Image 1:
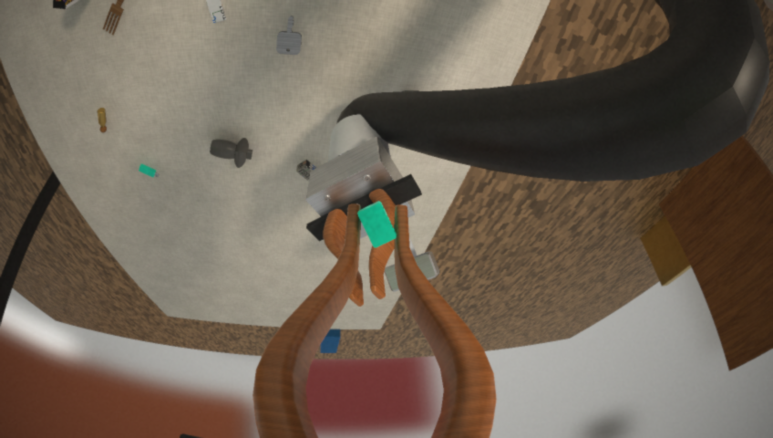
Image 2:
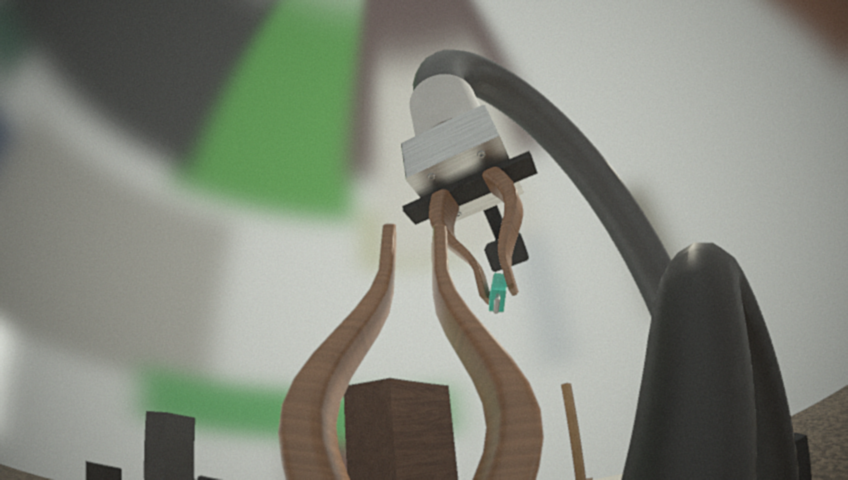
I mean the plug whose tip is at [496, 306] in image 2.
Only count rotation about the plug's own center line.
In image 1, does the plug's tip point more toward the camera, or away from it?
Away
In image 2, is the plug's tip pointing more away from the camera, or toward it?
Toward
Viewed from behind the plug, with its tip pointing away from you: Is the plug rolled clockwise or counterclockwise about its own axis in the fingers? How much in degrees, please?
Counterclockwise, 27 degrees
